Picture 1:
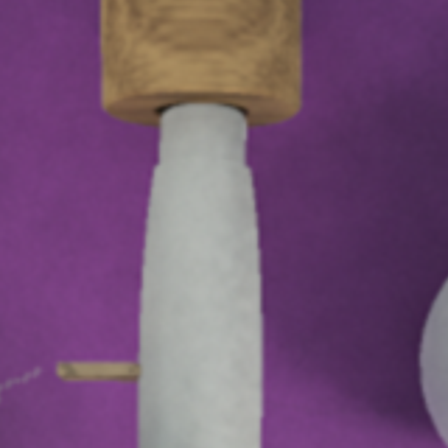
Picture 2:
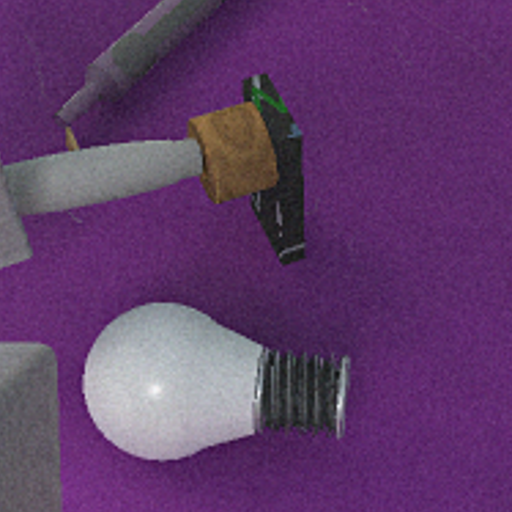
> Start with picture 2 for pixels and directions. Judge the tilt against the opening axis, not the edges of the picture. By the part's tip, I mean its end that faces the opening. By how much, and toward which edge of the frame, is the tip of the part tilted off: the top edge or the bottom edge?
6° toward the bottom edge
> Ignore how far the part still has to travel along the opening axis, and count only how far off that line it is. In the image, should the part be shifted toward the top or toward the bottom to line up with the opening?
Toward the bottom
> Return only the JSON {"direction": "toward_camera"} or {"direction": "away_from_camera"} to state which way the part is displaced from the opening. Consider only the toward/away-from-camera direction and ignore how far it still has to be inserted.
{"direction": "toward_camera"}
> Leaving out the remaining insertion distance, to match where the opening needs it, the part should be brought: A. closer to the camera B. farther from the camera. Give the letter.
B
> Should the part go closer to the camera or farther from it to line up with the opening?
Farther
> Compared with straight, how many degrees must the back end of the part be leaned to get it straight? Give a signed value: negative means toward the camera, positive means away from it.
+6°
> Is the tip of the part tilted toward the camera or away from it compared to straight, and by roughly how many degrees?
Away from the camera, 6°
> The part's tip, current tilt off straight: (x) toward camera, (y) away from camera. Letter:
y
